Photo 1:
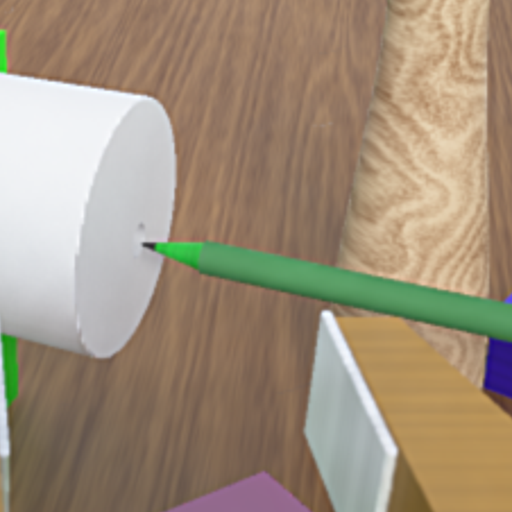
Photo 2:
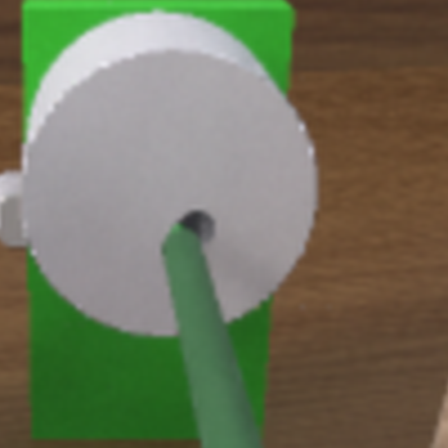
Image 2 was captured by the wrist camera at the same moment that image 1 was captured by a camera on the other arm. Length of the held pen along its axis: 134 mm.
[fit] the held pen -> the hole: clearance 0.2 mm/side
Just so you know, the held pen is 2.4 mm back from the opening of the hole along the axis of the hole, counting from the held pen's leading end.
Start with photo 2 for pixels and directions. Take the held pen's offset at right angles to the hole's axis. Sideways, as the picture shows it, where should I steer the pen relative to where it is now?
Further right
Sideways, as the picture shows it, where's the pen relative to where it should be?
Too far left
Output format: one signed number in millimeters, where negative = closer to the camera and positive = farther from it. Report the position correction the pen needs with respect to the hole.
3.1
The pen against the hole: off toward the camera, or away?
toward the camera
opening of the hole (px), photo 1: (138, 240)
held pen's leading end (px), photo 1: (141, 243)
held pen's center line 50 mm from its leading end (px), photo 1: (373, 293)
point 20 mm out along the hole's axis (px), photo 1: (225, 259)
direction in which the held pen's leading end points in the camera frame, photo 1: [-0.87, -0.15, 0.46]
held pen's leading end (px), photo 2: (175, 224)
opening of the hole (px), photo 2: (196, 229)
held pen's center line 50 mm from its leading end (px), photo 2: (201, 325)
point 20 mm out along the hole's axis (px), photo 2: (206, 264)
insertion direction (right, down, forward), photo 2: [-0.01, -0.42, 0.91]
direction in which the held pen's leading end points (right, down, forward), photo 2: [-0.01, -0.42, 0.91]
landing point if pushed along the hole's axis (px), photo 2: (174, 220)
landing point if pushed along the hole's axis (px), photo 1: (131, 241)
